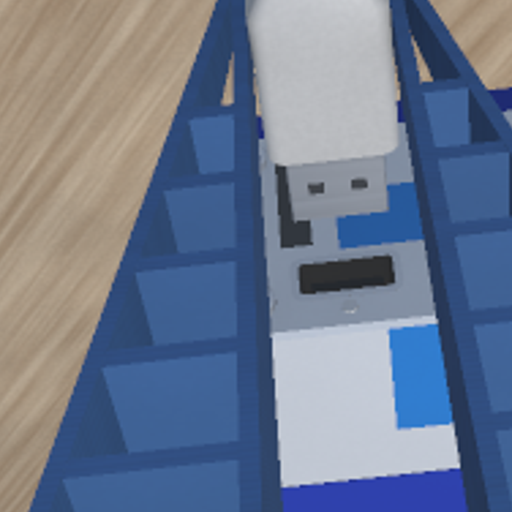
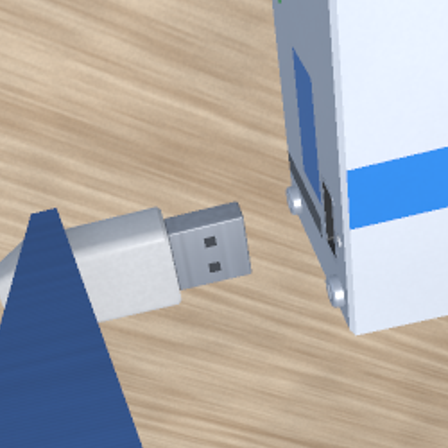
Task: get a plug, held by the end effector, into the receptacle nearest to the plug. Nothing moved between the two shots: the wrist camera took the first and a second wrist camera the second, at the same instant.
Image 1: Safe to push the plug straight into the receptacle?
Yes. It's lined up and straight, so guide it straight in.
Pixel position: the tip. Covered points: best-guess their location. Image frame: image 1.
[339, 204]
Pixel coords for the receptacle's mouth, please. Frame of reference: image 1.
[346, 274]
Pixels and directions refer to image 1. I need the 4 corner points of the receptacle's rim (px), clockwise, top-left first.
[297, 265], [391, 254], [396, 284], [300, 295]
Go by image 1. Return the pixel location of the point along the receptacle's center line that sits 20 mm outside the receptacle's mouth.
[334, 169]
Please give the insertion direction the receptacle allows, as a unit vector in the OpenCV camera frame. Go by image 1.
[0.09, 0.76, 0.64]
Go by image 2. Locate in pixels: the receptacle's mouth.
[329, 219]
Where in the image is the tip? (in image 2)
[245, 237]
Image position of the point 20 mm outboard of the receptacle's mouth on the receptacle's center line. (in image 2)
[204, 249]
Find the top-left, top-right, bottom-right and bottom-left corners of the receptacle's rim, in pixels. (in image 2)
[322, 178], [331, 197], [336, 259], [327, 240]
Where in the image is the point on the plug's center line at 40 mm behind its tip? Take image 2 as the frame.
[4, 294]
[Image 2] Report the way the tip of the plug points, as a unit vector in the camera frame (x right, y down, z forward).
[0.97, -0.23, -0.11]
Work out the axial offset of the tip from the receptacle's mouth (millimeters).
13.4 mm
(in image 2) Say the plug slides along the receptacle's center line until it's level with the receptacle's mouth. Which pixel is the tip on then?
[328, 218]
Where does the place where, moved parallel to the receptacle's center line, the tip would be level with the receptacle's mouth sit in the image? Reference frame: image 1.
[347, 273]
